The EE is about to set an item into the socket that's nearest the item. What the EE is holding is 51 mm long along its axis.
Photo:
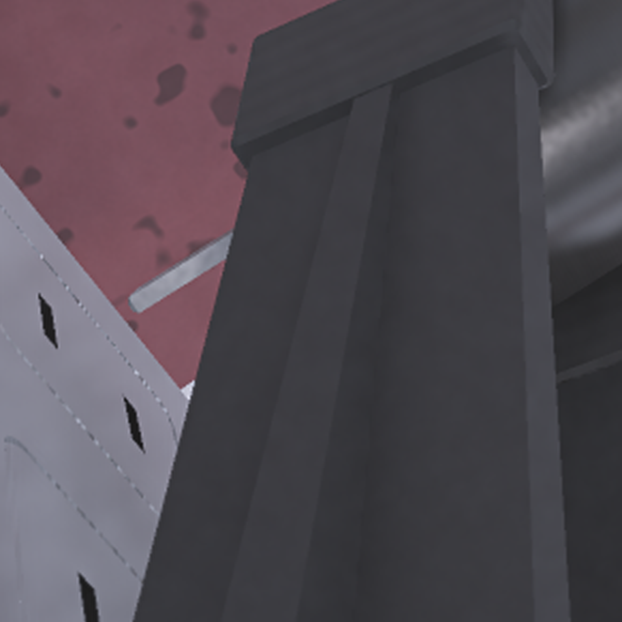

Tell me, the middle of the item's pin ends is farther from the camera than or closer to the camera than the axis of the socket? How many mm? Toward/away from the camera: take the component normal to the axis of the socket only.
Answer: 1.1 mm closer

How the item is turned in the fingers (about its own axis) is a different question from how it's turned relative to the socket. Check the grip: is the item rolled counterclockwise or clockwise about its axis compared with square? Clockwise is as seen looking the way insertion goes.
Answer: Clockwise

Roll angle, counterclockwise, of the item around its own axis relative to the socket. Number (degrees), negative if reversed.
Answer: -26

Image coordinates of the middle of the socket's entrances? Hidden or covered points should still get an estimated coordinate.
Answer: (91, 373)

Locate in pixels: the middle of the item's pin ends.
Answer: (176, 367)

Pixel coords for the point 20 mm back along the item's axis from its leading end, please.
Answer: (382, 237)

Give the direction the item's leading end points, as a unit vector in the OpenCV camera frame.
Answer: [-0.85, 0.53, -0.03]

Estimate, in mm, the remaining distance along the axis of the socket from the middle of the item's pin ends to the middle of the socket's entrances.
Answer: 6.4 mm

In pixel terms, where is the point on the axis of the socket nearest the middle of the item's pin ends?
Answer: (157, 332)

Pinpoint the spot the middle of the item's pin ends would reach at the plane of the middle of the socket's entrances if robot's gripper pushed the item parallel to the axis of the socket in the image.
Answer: (110, 408)
